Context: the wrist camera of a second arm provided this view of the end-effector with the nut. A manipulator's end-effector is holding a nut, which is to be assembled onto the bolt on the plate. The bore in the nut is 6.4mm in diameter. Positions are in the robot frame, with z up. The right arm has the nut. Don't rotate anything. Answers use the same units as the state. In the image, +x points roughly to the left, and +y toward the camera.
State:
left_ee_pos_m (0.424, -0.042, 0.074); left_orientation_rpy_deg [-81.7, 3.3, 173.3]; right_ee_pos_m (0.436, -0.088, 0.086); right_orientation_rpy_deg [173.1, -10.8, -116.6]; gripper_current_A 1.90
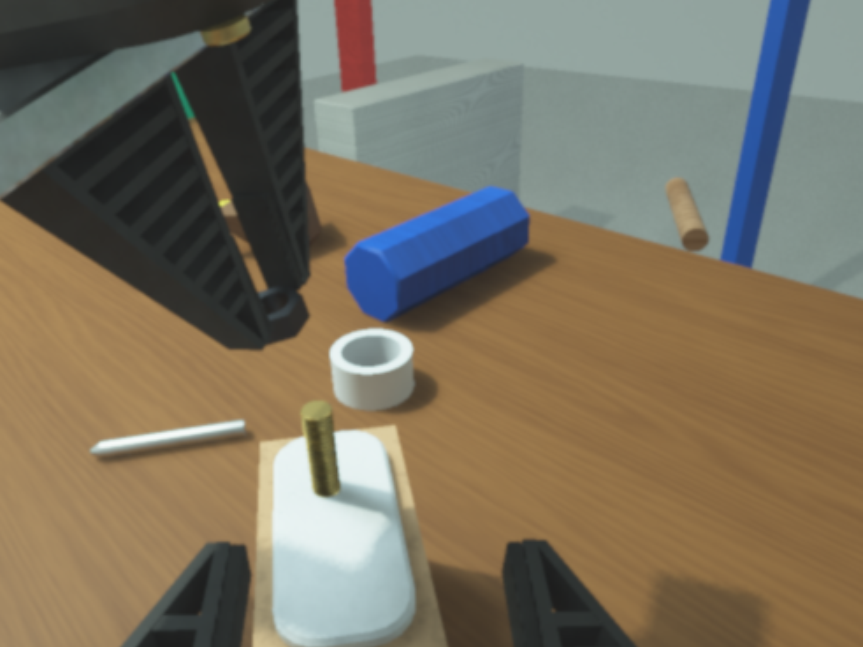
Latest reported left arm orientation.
[-81.7, 3.3, 173.3]
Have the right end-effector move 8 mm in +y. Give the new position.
(0.436, -0.080, 0.086)
